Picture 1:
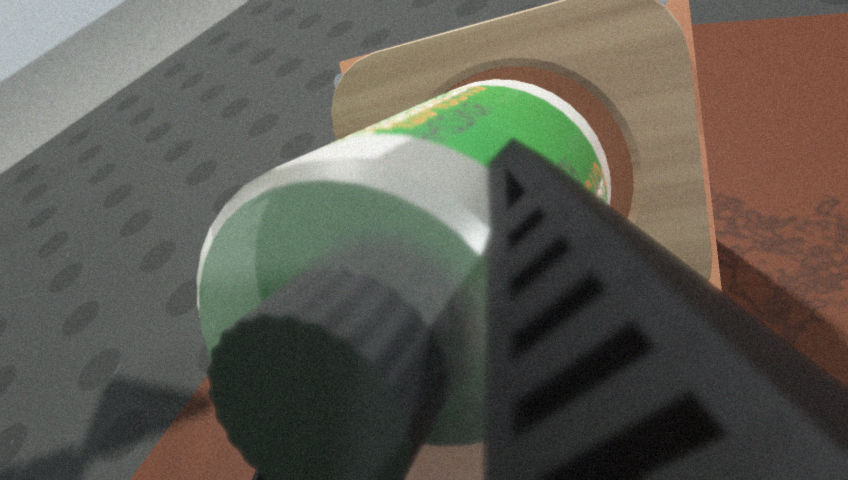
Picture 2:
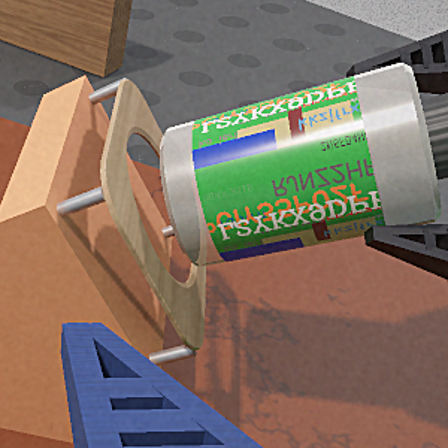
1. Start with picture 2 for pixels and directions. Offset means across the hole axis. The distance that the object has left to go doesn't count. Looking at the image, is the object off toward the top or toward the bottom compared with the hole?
It's off toward the top of the image.
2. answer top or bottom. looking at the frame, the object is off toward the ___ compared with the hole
top
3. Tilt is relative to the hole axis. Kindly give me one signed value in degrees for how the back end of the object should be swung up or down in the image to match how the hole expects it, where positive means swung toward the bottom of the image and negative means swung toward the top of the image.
-6°
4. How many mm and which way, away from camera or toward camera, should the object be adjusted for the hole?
1.3 mm away from the camera.
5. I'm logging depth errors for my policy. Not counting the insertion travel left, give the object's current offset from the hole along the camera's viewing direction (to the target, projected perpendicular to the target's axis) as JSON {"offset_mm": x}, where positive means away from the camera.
{"offset_mm": -1.3}
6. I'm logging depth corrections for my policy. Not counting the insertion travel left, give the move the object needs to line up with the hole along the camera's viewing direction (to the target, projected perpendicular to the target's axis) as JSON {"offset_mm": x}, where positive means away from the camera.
{"offset_mm": 1.3}
